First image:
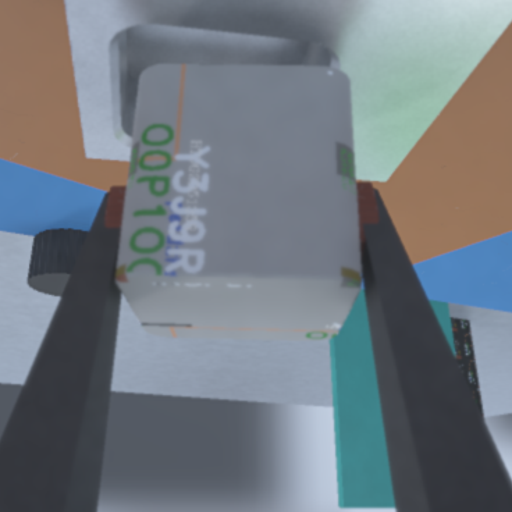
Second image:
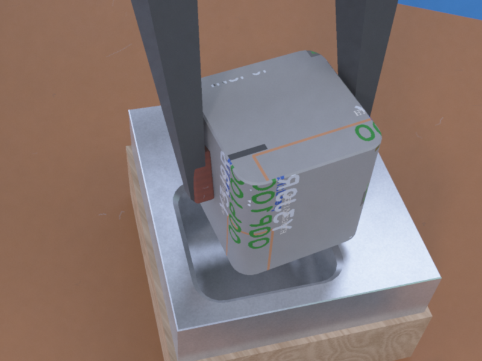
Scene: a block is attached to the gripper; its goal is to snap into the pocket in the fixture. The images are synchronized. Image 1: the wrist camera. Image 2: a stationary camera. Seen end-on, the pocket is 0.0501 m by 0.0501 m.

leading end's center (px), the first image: (245, 124)
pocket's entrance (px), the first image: (217, 104)
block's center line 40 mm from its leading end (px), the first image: (240, 275)
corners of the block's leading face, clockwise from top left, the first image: (138, 62), (351, 66), (326, 171), (163, 168)
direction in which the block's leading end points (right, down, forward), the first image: [0.03, -0.91, 0.42]
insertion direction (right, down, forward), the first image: [0.00, -0.91, 0.42]
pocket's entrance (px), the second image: (255, 229)
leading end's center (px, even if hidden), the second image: (272, 206)
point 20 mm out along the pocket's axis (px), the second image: (260, 194)
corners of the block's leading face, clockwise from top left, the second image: (189, 179), (301, 144), (361, 235), (240, 279)
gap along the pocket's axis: 7 mm
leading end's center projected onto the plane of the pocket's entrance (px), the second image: (271, 219)
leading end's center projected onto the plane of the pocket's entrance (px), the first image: (245, 99)
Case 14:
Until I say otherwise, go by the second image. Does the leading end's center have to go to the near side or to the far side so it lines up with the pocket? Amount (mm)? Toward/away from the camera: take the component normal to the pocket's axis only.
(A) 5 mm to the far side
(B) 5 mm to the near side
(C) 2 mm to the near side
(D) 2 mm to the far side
B
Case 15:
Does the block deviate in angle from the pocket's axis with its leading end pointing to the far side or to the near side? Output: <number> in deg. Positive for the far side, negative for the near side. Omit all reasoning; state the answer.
+0.6
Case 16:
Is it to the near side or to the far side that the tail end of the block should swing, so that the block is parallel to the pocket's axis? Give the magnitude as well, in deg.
far side, 0.6°
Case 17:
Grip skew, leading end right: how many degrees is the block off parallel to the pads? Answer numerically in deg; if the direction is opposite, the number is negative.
+2.4
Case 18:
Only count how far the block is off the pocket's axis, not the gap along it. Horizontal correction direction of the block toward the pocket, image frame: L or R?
L
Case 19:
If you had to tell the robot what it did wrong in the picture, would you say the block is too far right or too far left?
I'd say it's too far right.
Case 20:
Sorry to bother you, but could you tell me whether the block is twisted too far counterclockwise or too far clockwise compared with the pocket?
Counterclockwise
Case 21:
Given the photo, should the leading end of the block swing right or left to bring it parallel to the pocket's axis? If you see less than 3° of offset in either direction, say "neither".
neither
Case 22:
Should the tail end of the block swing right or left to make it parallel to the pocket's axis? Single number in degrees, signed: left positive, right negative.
-1.3
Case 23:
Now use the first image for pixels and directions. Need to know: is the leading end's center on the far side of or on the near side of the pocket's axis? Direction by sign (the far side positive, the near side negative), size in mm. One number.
-2
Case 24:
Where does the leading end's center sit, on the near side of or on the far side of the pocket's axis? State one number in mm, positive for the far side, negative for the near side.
-2
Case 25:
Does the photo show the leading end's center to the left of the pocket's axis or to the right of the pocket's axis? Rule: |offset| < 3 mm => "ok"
right
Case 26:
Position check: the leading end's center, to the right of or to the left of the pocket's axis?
right
